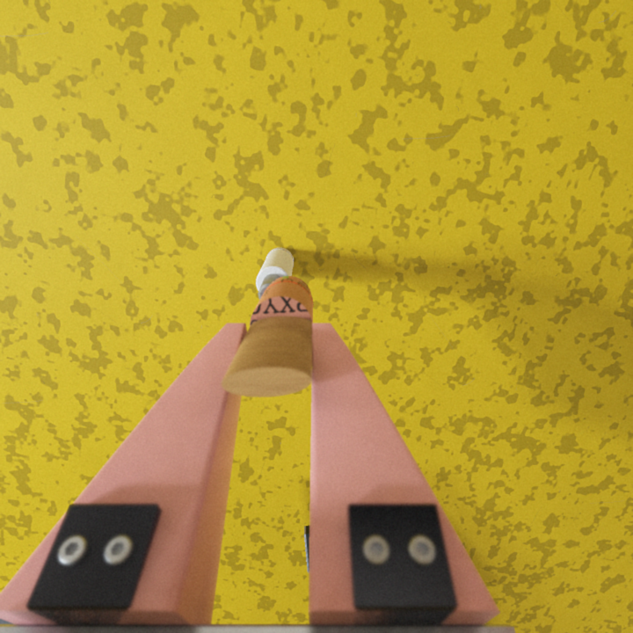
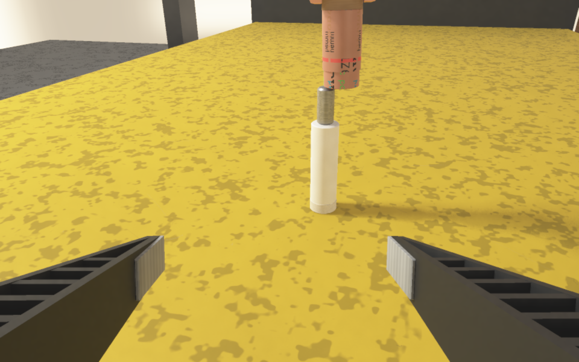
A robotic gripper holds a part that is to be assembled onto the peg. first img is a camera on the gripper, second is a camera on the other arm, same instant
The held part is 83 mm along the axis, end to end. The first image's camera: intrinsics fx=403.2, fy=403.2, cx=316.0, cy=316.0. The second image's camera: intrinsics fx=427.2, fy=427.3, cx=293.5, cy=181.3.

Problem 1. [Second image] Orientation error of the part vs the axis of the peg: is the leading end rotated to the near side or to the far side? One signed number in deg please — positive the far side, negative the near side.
-1.9
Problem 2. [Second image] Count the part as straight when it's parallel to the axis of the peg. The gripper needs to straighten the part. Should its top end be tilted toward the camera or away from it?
toward
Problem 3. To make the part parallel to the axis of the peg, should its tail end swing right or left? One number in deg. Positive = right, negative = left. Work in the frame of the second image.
+1.7
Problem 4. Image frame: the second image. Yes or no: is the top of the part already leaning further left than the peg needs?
yes
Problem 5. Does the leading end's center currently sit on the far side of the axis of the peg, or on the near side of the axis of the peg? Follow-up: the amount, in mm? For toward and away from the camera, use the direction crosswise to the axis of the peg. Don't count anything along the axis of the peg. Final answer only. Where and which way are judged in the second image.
1 mm to the near side
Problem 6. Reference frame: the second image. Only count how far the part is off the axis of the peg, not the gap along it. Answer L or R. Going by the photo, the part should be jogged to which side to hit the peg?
L
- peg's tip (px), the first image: (269, 295)
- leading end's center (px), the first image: (288, 298)
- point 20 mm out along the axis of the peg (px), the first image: (265, 308)
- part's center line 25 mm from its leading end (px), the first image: (284, 314)
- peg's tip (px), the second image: (326, 87)
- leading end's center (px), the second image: (341, 85)
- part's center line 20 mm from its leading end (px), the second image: (341, 49)
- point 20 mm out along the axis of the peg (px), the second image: (327, 51)
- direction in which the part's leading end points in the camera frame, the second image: [0.03, 0.91, 0.41]
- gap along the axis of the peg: 1 mm
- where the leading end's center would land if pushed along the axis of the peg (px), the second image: (341, 87)
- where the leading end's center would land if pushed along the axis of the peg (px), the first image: (289, 297)
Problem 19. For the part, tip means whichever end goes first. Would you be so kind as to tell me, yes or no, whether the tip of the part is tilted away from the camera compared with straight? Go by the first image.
Yes
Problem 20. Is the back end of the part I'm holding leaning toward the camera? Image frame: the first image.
Yes.
